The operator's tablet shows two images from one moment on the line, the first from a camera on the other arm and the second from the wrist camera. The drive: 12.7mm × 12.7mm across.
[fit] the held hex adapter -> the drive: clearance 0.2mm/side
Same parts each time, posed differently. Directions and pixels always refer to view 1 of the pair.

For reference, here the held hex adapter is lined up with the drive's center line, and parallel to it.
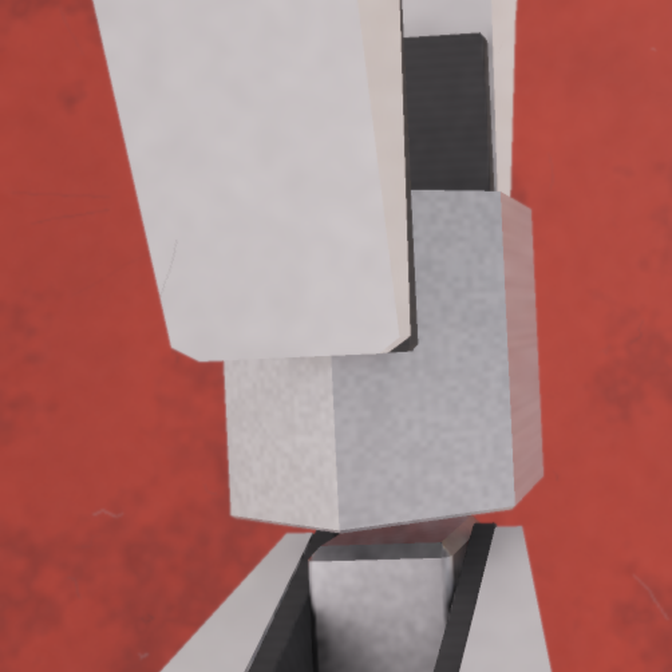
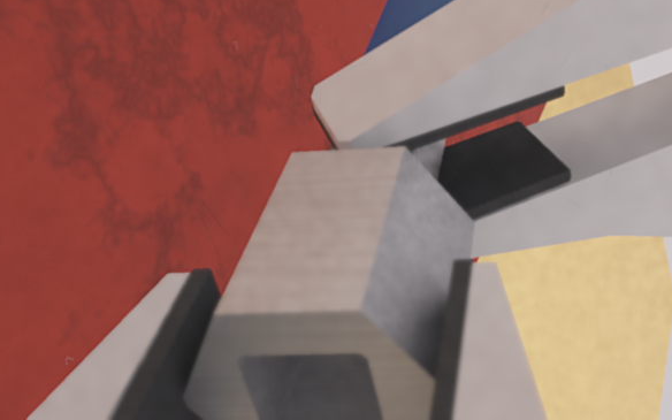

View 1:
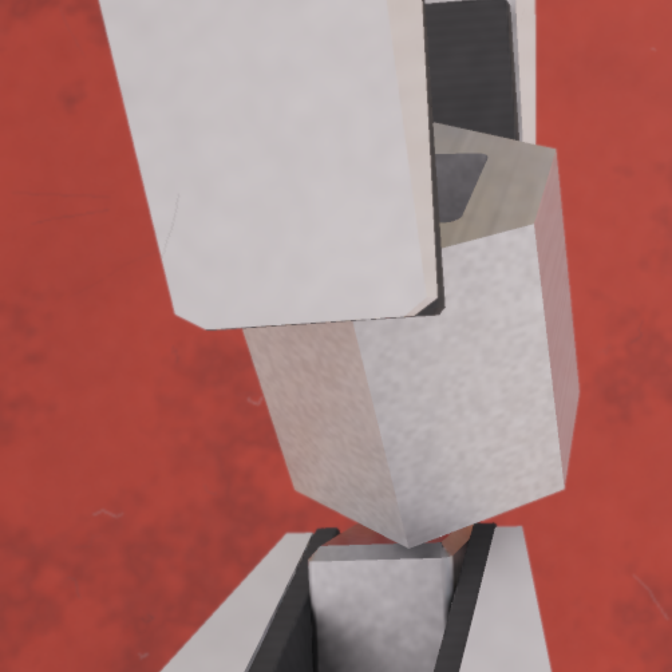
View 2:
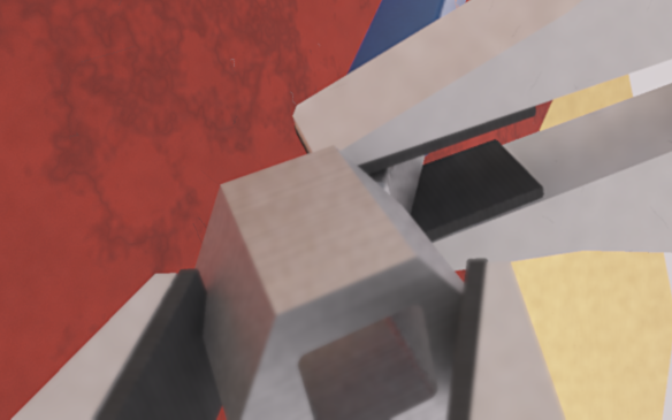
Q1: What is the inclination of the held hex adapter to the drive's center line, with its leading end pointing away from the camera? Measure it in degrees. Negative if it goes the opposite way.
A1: 32
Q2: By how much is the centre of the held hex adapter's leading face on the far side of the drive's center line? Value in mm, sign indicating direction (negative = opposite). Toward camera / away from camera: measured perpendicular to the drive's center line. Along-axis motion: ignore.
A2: 2.8
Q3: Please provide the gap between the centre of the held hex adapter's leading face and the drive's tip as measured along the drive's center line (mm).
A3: 7.5

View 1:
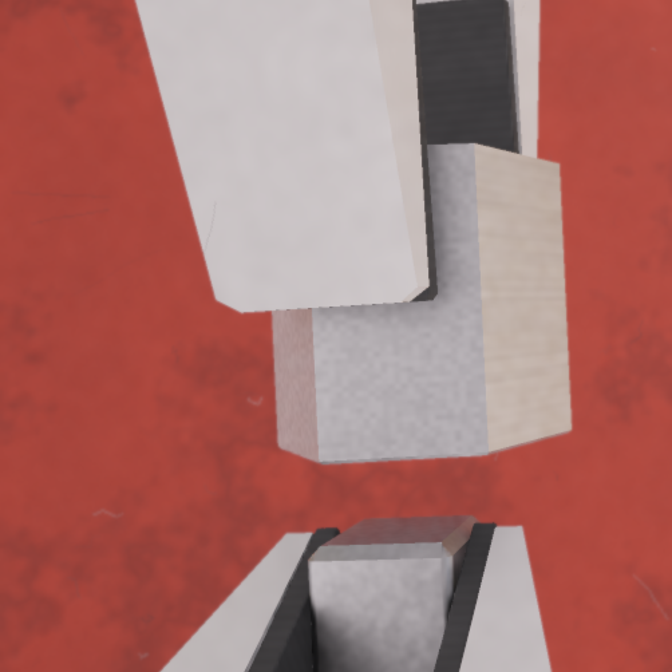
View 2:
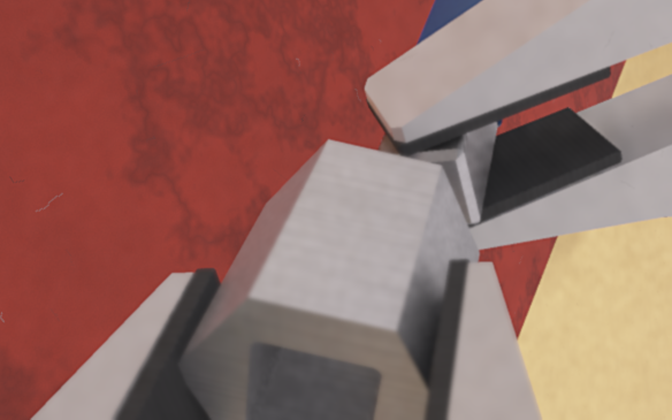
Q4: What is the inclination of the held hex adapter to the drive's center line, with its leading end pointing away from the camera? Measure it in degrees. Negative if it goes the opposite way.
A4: 0
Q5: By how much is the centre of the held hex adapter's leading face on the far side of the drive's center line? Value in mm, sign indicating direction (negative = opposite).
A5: 4.8
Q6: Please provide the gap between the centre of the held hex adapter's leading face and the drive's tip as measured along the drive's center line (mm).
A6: 7.3

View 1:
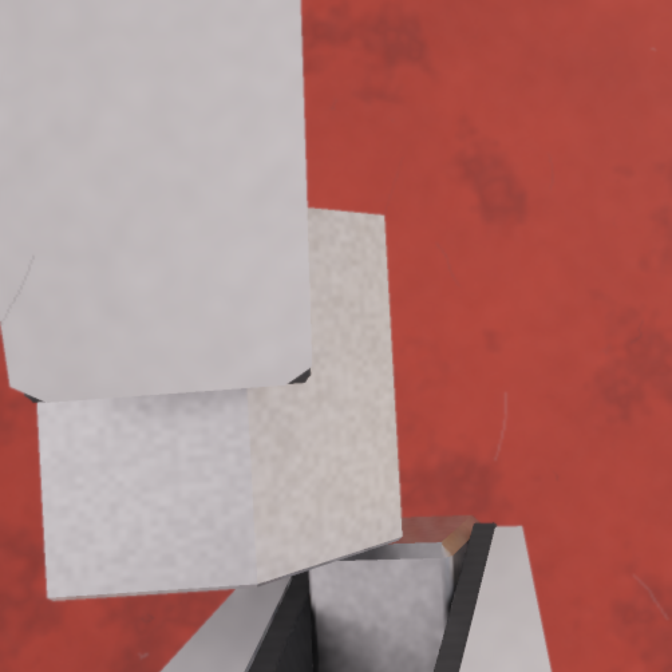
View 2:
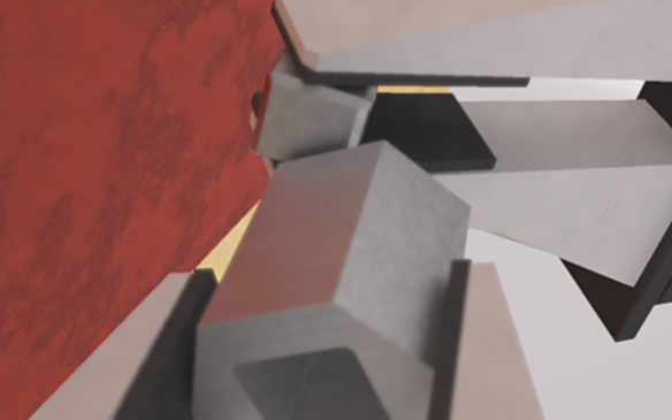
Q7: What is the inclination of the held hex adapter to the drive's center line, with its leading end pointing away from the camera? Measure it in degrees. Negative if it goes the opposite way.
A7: -1
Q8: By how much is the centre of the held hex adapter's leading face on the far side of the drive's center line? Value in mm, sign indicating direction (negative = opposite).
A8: -5.5
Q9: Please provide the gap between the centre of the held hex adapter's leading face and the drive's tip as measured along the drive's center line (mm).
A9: 1.1
